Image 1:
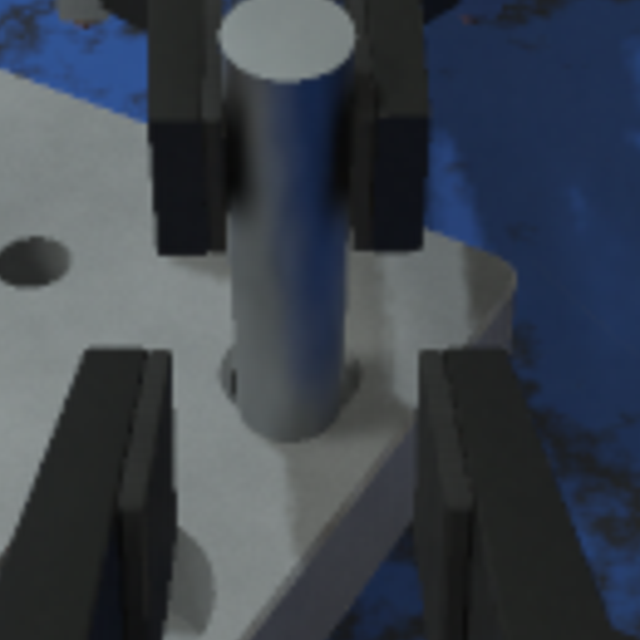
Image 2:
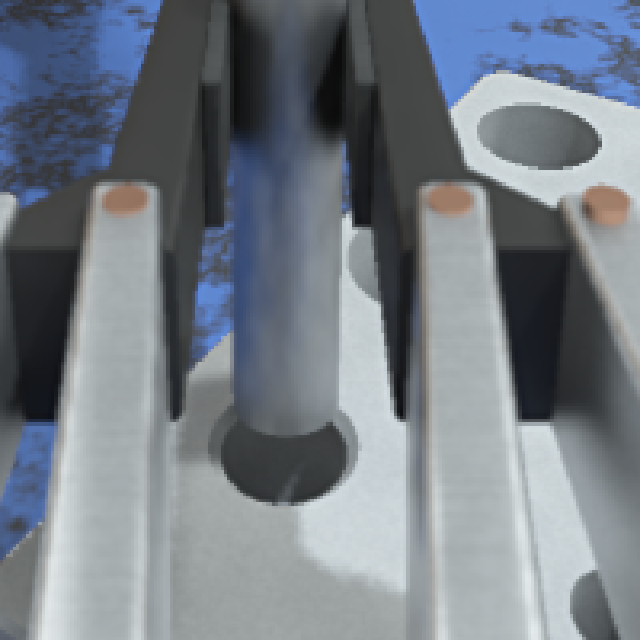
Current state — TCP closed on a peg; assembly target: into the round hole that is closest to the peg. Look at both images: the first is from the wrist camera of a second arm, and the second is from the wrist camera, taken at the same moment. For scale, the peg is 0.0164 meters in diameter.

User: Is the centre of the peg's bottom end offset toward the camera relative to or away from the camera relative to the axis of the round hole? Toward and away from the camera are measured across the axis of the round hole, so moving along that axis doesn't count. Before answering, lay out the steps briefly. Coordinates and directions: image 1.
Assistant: Image 1: lower end at [289, 399], round hole at [290, 372]
Image 2: lower end at [285, 401], round hole at [283, 444]
Let g be the gap along the axis, d the offset away from image 1's camera, and s the offset to the right in image 1
s ≈ -0.1 mm
In image 1 it looks -4.1 mm out along the axis: 0.71 g + 0.7 d = -4.1
In image 2 it looks 6.0 mm out along the axis: 0.7 g - 0.71 d + 0.02 s = 6.0
Solving: g = 1.3 mm, d = -7.2 mm
Final answer: toward

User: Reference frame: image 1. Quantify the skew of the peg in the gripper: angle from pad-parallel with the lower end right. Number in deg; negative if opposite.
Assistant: 0

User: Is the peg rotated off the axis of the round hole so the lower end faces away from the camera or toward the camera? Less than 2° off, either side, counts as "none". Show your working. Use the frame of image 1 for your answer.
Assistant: If it were straight, the peg would be seen about 44° from end-on
It's seen about 36° from end-on
Its top leans 44 - 36 = 8° toward the camera, so its lower end points away from the camera
Final answer: away
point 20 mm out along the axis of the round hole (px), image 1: [290, 277]
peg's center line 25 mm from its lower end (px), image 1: [288, 294]
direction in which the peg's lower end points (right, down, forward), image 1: [0.00, 0.64, 0.77]
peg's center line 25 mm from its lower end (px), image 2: [286, 254]
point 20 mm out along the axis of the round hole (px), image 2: [283, 336]
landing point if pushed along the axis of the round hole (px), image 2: [285, 407]
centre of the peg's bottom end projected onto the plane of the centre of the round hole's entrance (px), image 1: [289, 404]

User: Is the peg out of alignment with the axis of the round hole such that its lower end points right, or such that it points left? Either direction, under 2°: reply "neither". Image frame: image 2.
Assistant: neither
